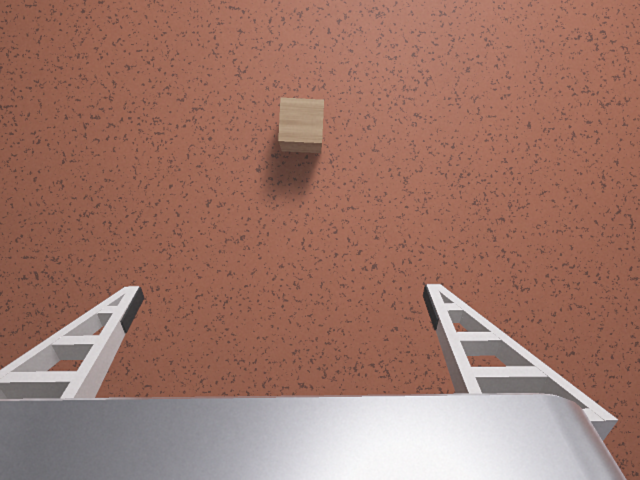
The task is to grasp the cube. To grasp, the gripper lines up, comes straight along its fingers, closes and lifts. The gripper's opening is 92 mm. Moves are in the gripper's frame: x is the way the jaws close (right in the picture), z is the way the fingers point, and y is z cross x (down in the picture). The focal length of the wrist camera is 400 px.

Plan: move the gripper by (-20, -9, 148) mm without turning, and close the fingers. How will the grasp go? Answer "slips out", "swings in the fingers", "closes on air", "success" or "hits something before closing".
success

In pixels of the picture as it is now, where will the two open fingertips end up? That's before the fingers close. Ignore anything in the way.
(191, 121) and (339, 121)

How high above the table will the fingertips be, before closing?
10 mm
